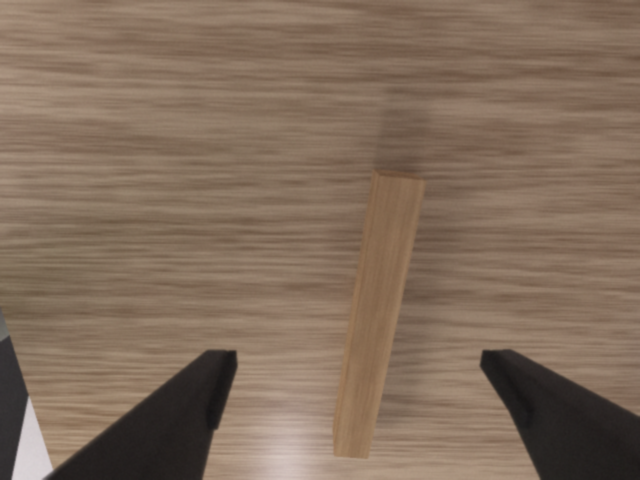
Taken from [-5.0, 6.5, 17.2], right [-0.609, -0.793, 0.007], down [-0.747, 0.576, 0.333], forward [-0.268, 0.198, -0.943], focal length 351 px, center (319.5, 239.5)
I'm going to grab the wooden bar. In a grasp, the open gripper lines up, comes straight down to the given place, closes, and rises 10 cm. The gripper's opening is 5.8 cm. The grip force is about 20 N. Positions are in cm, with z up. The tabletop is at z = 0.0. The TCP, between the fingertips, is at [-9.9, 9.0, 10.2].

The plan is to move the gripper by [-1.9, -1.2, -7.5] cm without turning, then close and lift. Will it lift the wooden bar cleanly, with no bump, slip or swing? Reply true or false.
false

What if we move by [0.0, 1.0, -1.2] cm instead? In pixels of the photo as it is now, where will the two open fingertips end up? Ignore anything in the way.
[218, 349] and [428, 348]

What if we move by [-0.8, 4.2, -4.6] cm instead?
[195, 350] and [343, 350]

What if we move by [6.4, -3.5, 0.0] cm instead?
[138, 5] and [478, 7]

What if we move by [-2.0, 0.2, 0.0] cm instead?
[285, 412] and [512, 411]

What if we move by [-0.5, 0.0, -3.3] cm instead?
[269, 304] and [444, 304]

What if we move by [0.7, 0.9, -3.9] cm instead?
[228, 284] and [397, 284]
